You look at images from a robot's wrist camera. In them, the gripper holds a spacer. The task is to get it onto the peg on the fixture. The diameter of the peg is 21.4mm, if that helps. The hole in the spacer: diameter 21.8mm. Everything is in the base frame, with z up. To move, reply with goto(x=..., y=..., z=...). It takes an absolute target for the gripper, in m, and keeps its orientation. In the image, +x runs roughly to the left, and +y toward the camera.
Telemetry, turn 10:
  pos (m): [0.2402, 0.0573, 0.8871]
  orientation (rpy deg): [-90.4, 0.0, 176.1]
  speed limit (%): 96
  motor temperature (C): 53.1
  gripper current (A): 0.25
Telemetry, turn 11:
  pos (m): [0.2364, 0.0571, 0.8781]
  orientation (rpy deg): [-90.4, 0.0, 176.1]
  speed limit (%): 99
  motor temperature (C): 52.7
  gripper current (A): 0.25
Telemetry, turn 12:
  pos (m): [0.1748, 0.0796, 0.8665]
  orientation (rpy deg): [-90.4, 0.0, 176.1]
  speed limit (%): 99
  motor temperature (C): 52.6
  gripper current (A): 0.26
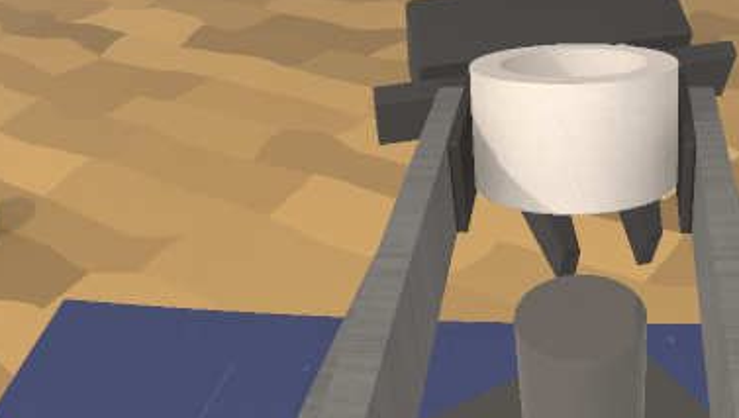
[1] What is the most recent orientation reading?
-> [-90.4, 0.0, 176.1]

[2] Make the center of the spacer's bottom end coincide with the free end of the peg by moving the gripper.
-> goto(x=0.1749, y=0.0846, z=0.8438)

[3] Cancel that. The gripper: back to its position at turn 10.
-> goto(x=0.2402, y=0.0573, z=0.8871)
